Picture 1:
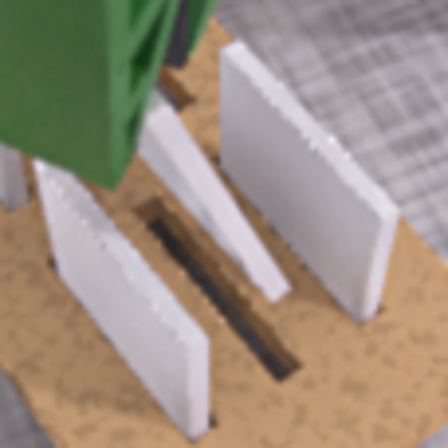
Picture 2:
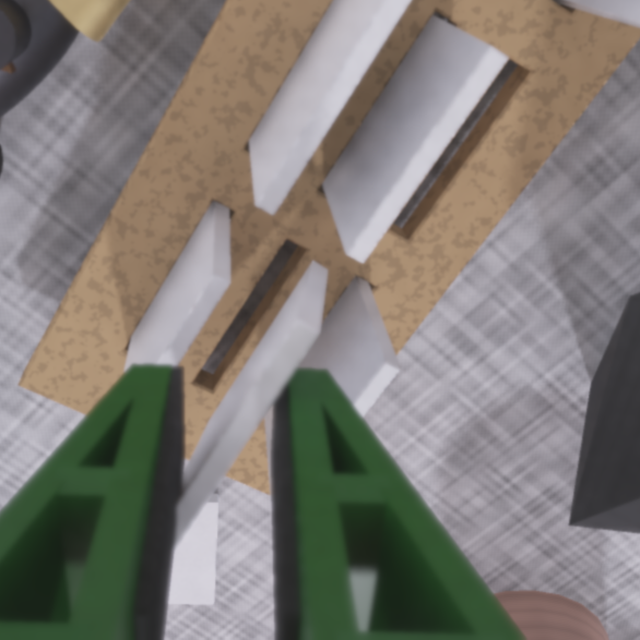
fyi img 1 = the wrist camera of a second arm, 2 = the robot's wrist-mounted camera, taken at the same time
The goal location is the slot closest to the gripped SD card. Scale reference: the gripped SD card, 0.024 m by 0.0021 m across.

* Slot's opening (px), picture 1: (215, 284)
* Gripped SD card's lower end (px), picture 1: (210, 218)
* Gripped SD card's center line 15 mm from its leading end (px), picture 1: (155, 138)
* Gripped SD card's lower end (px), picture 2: (267, 346)
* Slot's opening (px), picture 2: (247, 319)
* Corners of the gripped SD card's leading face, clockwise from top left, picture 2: (313, 260), (328, 269), (224, 428), (209, 419)
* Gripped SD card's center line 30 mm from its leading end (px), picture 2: (232, 437)
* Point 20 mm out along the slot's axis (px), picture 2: (252, 409)
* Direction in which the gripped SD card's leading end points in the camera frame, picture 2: [0.13, -0.12, 0.98]
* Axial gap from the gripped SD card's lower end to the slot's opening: 9.1 mm
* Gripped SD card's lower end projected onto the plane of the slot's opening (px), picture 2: (264, 310)
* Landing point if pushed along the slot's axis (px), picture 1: (211, 263)
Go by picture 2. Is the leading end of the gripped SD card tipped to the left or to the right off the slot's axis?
Right
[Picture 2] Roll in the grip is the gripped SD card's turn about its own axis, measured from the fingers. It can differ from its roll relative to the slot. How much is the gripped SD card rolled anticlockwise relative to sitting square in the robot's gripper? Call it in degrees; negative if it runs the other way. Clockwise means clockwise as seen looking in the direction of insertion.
-30.3
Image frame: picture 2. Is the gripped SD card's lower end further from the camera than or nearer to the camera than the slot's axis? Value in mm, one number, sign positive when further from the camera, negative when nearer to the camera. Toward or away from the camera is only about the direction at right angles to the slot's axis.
-1.2
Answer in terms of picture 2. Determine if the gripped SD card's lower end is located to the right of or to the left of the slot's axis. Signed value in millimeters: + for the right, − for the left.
+2.3
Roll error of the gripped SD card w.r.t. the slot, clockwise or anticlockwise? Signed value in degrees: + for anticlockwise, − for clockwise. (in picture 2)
-0.8
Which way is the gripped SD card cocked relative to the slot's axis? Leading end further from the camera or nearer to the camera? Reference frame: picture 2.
Further
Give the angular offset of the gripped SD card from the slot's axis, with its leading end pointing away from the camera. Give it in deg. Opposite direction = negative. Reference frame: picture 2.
+17.6
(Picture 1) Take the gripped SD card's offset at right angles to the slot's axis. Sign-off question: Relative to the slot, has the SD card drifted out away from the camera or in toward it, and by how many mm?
Out away from the camera, 2.5 mm
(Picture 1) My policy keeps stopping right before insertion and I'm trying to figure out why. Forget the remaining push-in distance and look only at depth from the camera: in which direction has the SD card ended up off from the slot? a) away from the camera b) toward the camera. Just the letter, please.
a
